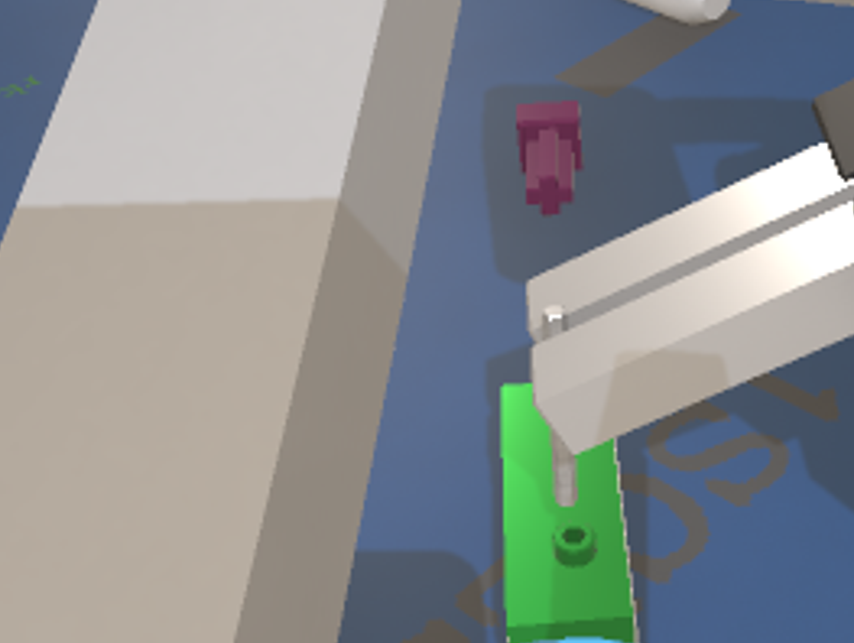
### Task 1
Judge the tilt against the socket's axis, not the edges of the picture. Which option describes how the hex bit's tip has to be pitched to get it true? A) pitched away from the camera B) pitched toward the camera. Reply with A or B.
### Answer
A

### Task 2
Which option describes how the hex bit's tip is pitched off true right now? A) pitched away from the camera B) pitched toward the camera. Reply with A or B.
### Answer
B

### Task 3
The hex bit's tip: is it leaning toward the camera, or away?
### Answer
toward
